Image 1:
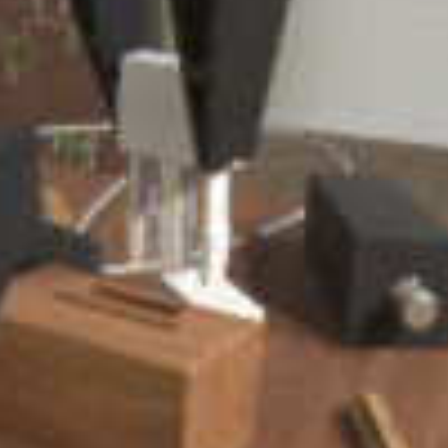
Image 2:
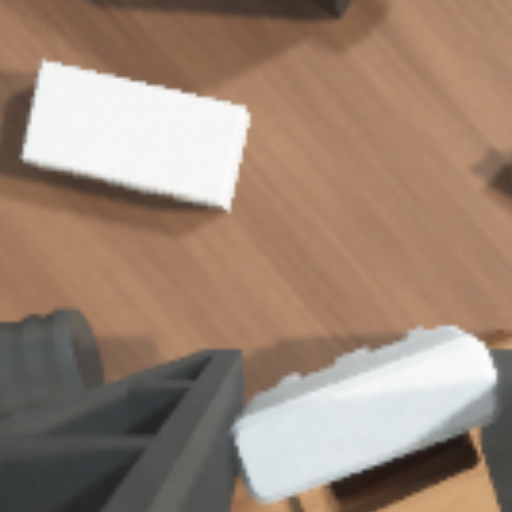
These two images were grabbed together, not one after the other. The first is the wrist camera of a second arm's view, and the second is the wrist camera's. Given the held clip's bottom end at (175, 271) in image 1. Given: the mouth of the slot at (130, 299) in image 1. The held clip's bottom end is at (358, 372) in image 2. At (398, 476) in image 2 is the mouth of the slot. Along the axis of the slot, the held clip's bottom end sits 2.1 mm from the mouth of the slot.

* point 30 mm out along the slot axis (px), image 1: (137, 164)
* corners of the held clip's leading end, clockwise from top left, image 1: (128, 263), (144, 256), (224, 278), (208, 287)
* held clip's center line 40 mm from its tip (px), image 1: (180, 99)
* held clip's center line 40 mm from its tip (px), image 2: (364, 410)
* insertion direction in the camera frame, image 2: [0.02, -0.05, 1.00]
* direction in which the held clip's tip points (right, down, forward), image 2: [0.00, -0.11, 0.99]
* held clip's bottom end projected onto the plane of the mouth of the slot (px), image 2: (358, 372)
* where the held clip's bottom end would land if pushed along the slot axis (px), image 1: (175, 279)

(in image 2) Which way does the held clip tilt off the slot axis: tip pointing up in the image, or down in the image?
up

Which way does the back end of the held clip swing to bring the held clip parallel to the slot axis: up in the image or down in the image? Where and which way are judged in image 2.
up

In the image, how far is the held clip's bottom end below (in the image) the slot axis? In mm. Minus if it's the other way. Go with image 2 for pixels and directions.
-15.9

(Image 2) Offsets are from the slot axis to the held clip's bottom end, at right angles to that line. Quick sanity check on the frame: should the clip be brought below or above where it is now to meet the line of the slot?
Below

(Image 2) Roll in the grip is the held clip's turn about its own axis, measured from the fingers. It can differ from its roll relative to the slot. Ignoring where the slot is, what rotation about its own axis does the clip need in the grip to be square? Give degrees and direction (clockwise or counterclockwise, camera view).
20° clockwise

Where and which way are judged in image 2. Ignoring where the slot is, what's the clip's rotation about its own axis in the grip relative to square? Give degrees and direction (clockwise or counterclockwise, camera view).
20° counterclockwise

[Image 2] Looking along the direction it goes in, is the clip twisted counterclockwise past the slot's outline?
No.

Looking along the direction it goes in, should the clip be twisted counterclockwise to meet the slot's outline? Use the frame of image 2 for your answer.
Yes.

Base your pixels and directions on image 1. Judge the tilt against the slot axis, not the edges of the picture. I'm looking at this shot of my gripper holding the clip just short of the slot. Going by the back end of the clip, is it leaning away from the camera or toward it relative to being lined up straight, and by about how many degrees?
Toward the camera, 3°

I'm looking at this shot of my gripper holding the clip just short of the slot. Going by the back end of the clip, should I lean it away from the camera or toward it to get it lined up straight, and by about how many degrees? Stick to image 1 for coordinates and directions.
Away from the camera, 3°
